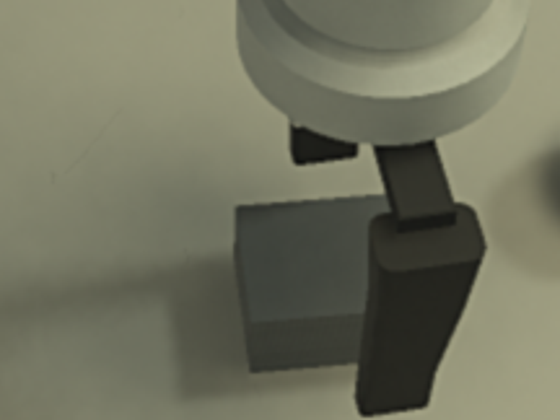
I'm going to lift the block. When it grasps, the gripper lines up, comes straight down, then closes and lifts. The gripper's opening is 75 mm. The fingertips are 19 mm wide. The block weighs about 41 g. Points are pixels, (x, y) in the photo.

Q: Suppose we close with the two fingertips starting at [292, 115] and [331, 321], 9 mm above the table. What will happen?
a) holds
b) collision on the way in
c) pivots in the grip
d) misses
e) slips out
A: b
